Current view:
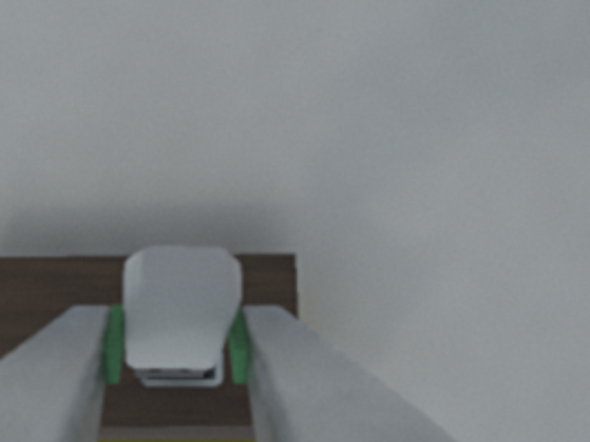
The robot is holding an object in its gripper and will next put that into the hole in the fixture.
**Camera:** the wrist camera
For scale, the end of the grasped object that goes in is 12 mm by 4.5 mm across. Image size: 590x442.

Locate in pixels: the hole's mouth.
x=181, y=366
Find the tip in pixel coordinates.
x=169, y=365
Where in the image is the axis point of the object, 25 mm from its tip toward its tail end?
x=175, y=326
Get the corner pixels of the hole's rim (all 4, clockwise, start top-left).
x=146, y=353, x=215, y=352, x=216, y=379, x=146, y=380
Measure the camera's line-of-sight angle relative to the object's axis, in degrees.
14
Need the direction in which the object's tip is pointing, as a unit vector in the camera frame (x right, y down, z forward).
[-0.05, 0.35, 0.94]
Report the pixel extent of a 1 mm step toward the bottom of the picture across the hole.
5.5
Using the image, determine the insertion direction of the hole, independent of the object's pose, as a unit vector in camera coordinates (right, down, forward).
[0.04, 0.32, 0.94]
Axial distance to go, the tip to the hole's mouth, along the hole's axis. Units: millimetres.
Can't tell exactly when looking along the axis: about 0 to 4 mm. A side view would help.
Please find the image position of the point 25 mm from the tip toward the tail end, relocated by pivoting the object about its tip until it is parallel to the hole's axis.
x=160, y=330
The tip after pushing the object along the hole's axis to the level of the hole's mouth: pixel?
x=169, y=366
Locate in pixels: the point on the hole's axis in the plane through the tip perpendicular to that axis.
x=180, y=364
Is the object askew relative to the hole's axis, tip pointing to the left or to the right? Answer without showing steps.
left
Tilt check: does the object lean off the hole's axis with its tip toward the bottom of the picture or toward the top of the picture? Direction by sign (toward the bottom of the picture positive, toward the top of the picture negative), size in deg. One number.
1
